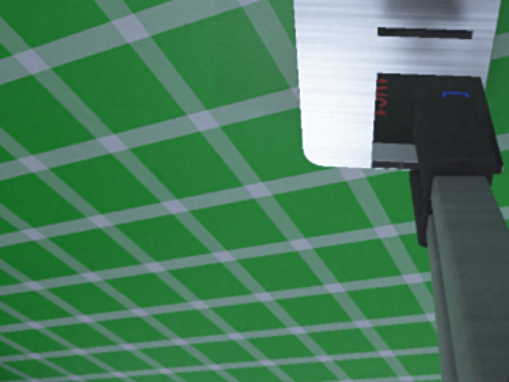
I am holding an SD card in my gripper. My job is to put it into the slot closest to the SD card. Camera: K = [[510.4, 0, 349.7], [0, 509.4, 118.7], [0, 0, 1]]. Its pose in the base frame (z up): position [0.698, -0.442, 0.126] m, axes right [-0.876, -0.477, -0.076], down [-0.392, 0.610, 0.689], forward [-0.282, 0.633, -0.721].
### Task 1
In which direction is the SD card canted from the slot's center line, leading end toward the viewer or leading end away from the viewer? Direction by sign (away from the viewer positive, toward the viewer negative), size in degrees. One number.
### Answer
0
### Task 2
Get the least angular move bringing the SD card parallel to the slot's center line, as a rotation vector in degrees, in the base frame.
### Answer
[0, 0, 0]
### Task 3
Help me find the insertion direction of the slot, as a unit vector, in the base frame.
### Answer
[-0.07, 0.13, -0.99]
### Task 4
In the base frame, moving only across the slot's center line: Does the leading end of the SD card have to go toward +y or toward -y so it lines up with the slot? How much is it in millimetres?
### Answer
-y, 2.6 mm
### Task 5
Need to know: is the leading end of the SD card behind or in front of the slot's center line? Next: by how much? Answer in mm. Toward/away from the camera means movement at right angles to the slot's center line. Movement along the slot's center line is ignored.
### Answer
Behind, 3.2 mm
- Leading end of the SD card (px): [427, 77]
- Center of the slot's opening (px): [424, 33]
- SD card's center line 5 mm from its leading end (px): [429, 89]
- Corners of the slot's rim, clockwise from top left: [377, 27], [473, 30], [472, 39], [377, 36]
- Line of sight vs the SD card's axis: 31°
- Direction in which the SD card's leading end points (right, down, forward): [0.08, -0.58, 0.81]
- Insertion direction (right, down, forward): [0.08, -0.58, 0.81]
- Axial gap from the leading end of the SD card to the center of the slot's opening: 17.1 mm
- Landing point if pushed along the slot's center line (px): [424, 44]
